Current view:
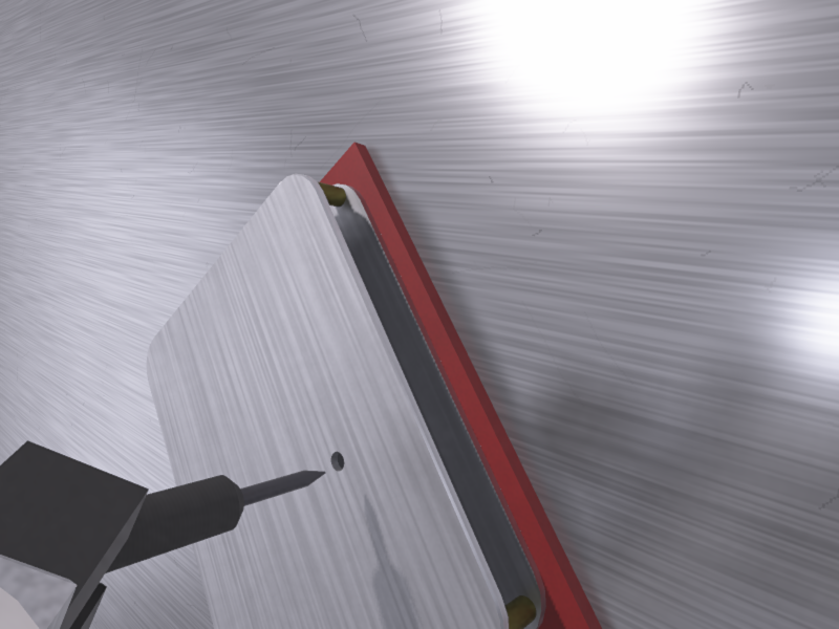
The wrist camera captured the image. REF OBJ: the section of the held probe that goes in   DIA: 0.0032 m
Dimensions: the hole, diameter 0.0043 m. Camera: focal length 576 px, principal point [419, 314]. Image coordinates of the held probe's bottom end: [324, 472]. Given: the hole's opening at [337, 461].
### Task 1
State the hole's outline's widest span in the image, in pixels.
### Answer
20
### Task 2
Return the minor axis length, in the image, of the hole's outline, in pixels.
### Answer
13
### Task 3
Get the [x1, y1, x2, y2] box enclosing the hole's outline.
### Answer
[331, 451, 344, 471]
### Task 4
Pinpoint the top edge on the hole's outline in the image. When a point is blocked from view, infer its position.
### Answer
[335, 451]
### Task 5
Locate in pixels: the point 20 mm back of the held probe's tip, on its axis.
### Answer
[233, 500]
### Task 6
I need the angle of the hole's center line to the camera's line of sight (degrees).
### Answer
49.1
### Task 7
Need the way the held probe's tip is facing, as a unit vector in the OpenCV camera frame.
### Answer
[0.68, -0.04, 0.73]
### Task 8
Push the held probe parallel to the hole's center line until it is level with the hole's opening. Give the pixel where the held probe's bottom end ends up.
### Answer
[354, 464]
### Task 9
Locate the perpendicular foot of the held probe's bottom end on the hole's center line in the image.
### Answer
[307, 468]
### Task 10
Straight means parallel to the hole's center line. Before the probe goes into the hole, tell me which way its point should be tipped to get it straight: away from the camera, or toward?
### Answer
Away
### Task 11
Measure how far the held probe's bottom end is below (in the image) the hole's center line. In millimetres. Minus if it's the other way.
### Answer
2
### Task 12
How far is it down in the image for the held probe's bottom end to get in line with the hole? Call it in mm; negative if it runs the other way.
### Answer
-2
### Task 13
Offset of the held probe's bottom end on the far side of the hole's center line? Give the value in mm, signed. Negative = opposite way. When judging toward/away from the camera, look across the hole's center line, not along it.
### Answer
-5
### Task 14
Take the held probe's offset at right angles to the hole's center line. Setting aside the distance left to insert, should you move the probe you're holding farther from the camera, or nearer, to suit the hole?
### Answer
Farther
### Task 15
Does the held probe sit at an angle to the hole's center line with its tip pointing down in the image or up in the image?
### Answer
Up
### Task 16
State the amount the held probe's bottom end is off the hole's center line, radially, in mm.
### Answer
5
